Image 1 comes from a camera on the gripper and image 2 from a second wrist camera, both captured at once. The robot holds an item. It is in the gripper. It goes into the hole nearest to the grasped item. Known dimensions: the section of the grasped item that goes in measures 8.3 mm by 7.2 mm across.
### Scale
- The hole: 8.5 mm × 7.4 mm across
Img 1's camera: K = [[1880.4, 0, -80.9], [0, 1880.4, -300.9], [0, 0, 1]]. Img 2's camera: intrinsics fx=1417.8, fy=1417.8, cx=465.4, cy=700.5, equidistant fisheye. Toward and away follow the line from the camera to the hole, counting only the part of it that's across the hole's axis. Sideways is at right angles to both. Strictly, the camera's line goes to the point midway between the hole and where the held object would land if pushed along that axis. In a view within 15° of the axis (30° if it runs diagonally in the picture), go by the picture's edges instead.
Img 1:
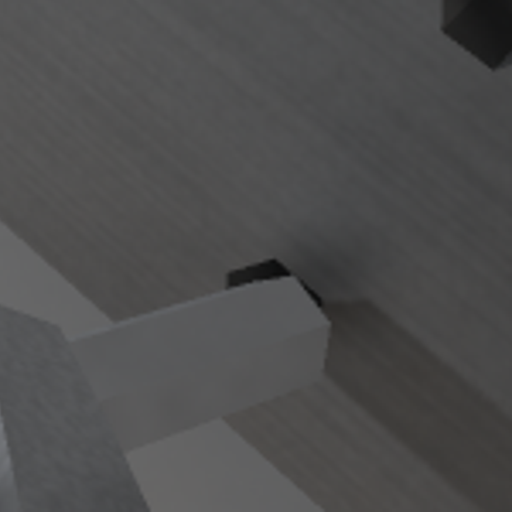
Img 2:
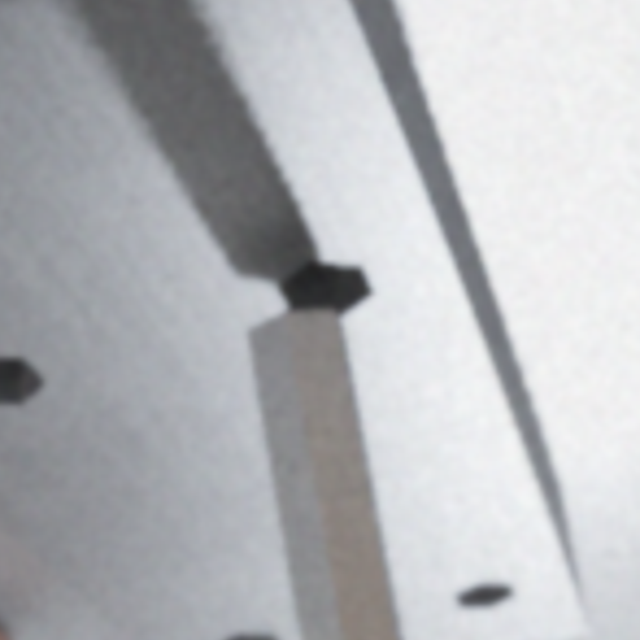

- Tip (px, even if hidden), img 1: (288, 329)
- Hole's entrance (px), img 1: (272, 312)
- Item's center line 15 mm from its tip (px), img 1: (151, 374)
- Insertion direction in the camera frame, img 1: [0.53, -0.14, 0.84]
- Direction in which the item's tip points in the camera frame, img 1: [0.73, 0.03, 0.68]
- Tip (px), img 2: (295, 323)
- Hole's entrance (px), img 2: (326, 290)
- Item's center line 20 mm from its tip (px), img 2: (339, 568)
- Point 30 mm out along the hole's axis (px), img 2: (359, 625)
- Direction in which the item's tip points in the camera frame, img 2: [-0.19, -0.98, 0.06]
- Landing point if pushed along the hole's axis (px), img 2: (292, 285)
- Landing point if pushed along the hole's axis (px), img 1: (308, 306)
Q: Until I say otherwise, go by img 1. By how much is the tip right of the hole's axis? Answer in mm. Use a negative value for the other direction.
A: 2
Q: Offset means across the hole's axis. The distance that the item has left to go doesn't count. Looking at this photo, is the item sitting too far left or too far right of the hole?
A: It's sitting too far right.
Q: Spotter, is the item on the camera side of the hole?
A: Yes
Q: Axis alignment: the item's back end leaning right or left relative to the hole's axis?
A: Left
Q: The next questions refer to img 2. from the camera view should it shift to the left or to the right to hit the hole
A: to the right
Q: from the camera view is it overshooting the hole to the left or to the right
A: to the left
